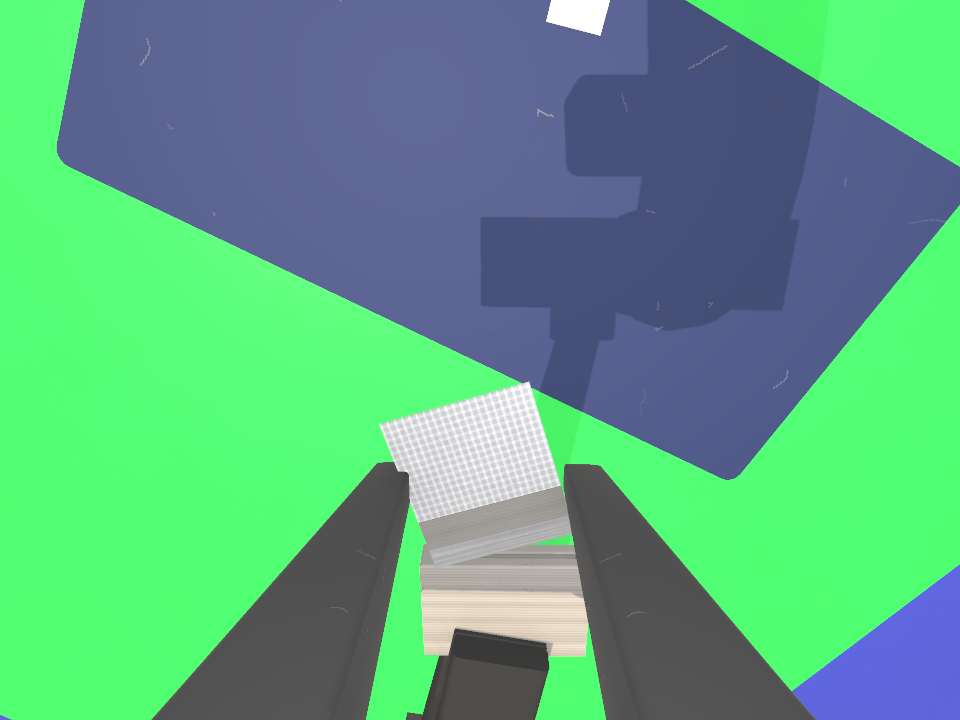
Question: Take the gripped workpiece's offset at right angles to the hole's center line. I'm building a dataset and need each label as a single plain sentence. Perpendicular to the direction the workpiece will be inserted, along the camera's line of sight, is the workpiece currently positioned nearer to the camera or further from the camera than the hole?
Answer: It is positioned nearer to the camera.
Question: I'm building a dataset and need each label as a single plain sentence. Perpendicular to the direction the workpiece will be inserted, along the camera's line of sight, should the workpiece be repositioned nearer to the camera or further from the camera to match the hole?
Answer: It should be repositioned further from the camera.
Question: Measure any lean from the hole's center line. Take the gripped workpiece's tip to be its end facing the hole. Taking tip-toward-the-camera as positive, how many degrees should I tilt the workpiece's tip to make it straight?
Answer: -4 degrees
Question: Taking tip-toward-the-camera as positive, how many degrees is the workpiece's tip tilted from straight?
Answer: 4 degrees
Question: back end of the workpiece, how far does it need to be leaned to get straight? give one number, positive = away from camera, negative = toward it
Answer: -4°
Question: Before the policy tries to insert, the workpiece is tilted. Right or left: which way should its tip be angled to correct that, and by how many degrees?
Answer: Left, 17 degrees
